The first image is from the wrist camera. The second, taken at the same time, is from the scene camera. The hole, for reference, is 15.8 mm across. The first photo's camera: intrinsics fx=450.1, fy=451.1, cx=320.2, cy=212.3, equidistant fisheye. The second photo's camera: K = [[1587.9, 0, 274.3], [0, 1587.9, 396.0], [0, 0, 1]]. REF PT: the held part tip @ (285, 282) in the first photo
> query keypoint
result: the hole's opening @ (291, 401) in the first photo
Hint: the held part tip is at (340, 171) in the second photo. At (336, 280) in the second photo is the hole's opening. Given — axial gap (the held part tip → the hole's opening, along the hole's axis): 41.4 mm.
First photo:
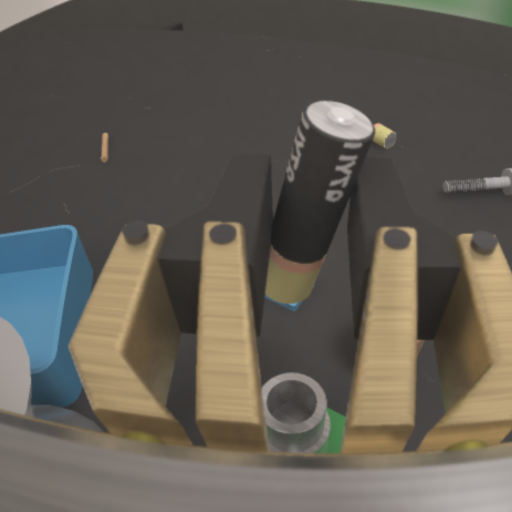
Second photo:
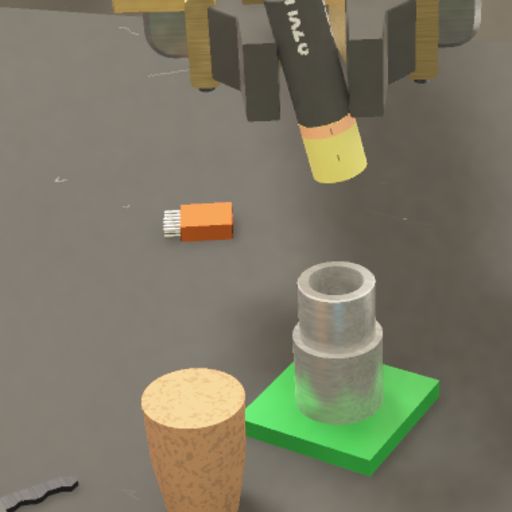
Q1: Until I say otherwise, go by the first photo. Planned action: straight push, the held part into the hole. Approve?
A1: Not yet. Swing the held part's back end 13° to the left and 4° away from the viewer, pivoting on its tip. Shift the held part 0.7 mm to the right and 13.9 mm toward the viewer. Then push it straight in.
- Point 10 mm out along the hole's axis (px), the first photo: (291, 386)
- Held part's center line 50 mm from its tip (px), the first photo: (340, 119)
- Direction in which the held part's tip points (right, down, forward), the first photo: [-0.26, 0.71, 0.65]
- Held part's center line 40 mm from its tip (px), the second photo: (300, 26)
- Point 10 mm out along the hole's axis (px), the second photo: (335, 249)
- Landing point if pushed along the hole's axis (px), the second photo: (343, 306)
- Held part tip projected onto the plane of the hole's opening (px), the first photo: (288, 364)
